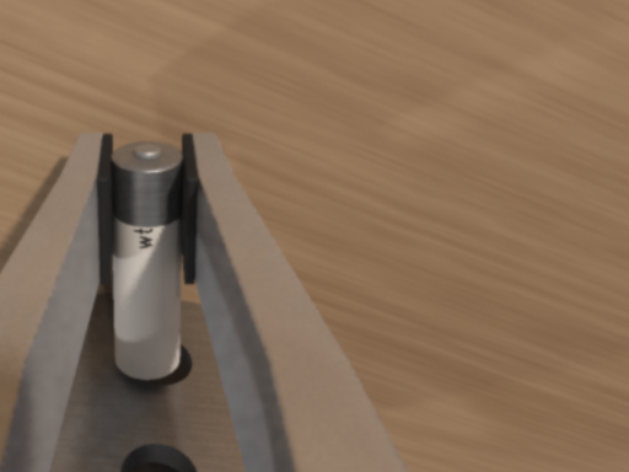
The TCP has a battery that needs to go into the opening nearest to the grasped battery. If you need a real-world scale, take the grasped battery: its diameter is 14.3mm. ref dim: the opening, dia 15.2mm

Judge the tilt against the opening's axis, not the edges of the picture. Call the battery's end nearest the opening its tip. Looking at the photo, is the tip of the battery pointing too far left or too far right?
It's pointing too far right.

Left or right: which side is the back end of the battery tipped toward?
Left

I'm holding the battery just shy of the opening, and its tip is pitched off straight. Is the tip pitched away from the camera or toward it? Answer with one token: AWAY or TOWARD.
TOWARD

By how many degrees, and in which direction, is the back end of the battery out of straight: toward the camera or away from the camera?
5°, away from the camera

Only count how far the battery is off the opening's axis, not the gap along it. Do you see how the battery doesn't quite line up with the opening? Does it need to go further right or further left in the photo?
It needs to go further right.

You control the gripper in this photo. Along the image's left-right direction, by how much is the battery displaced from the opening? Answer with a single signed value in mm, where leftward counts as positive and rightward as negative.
+3 mm

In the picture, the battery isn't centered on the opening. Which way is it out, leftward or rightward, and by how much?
Leftward, 3 mm

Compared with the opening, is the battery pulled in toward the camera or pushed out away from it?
Pulled in

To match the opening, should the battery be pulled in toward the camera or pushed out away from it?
Pushed out
